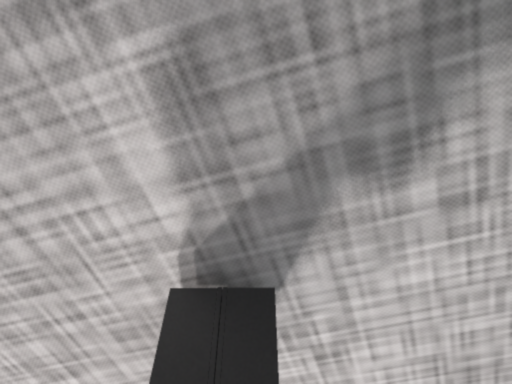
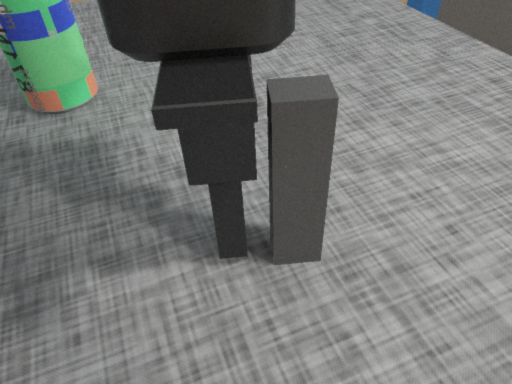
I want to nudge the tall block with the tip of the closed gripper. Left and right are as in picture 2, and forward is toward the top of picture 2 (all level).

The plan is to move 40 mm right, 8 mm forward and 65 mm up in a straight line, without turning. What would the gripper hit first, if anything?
The tall block
